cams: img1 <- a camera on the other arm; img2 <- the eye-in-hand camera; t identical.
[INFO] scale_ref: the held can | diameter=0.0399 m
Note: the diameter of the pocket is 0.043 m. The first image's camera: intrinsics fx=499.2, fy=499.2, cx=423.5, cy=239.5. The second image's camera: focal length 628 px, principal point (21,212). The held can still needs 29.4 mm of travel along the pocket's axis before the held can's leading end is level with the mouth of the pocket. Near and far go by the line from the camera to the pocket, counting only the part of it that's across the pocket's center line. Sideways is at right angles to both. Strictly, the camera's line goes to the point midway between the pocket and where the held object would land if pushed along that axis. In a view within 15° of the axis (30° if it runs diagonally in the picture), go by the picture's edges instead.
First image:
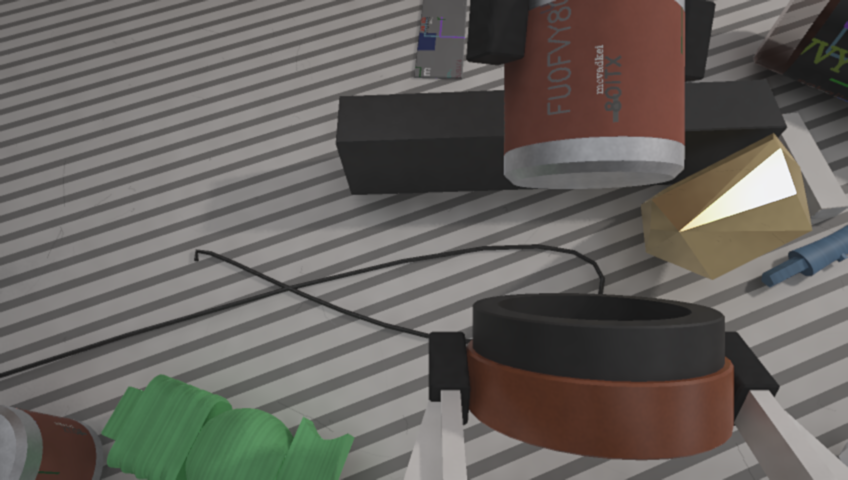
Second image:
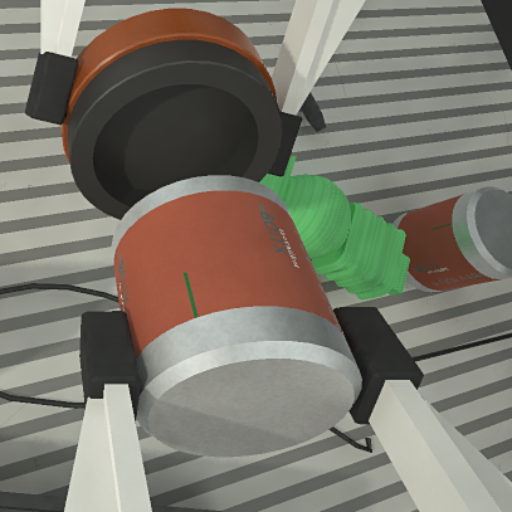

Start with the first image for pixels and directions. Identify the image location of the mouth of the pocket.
(589,305)
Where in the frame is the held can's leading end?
(589,181)
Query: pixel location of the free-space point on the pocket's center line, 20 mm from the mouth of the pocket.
(589,221)
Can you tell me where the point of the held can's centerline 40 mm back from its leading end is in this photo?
(589,12)
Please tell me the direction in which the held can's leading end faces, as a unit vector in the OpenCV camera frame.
[0.00, 1.00, 0.00]
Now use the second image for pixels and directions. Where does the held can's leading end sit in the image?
(197,234)
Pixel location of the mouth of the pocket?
(174,153)
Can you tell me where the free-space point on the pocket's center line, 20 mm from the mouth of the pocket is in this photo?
(189,206)
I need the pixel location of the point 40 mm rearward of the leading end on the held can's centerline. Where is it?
(242,391)
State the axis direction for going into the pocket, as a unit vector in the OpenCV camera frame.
[-0.01, -0.70, 0.71]
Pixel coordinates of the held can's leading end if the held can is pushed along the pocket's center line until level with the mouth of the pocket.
(174,153)
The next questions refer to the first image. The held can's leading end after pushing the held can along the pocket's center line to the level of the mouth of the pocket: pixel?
(589,305)
